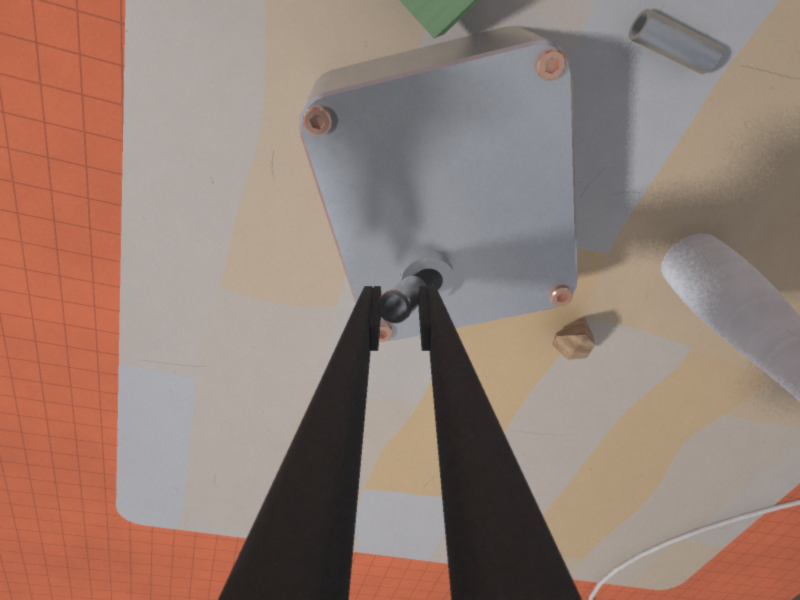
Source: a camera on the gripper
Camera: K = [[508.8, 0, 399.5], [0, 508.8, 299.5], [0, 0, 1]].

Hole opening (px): [427, 281]
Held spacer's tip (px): [412, 290]
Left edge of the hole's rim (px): [412, 283]
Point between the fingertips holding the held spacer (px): [400, 297]
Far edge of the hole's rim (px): [429, 293]
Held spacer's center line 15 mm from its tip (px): [402, 299]
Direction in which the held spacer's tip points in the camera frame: [0.20, -0.18, 0.96]
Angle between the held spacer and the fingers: 18 degrees
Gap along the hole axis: 4.8 mm

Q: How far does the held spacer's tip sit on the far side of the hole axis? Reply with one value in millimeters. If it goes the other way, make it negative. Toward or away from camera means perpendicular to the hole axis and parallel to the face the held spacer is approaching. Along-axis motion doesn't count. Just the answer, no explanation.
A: -1.0

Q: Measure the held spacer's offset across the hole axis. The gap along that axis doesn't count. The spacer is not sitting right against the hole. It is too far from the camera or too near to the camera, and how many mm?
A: Too near to the camera, by 1.0 mm.

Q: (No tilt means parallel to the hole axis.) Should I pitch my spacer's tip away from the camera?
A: No.
